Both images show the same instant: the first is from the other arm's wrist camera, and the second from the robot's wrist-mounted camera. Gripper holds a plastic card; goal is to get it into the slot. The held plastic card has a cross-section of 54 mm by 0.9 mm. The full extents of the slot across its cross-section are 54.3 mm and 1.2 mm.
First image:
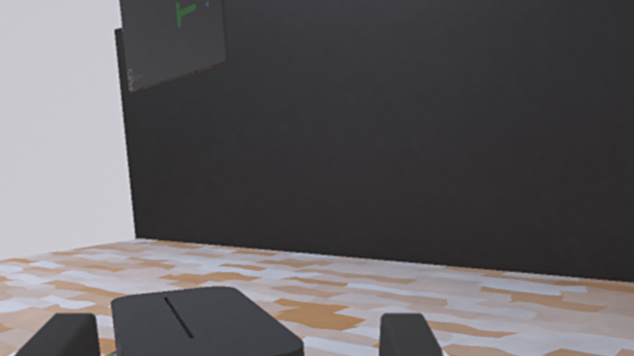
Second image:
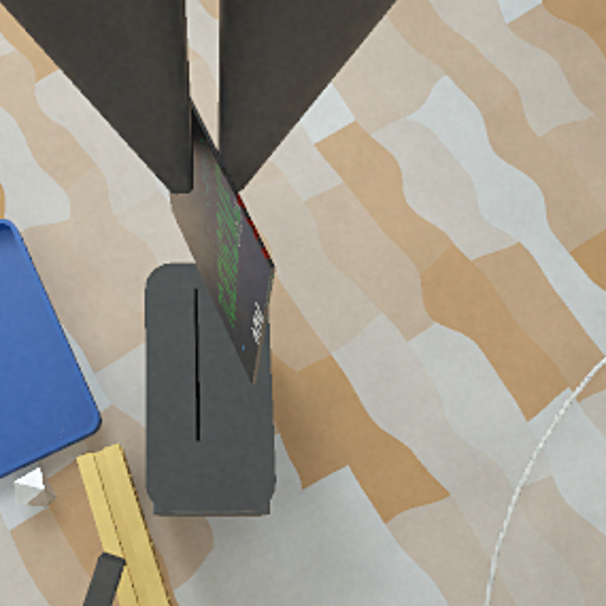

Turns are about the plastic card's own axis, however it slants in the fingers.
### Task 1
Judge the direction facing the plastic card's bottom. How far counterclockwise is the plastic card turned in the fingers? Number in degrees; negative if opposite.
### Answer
-22
